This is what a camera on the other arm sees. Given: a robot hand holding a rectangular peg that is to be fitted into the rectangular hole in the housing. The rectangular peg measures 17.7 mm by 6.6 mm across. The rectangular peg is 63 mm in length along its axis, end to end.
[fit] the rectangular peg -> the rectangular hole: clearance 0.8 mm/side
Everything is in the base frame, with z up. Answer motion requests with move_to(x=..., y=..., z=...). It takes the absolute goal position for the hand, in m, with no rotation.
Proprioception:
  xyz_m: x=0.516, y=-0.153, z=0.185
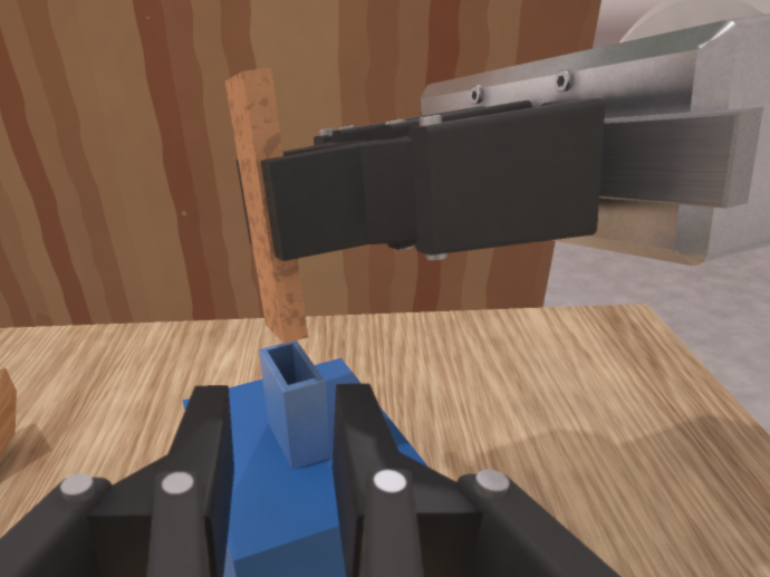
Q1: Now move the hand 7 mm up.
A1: move_to(x=0.516, y=-0.153, z=0.192)
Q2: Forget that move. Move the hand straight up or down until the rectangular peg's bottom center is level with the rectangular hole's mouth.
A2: move_to(x=0.516, y=-0.153, z=0.174)
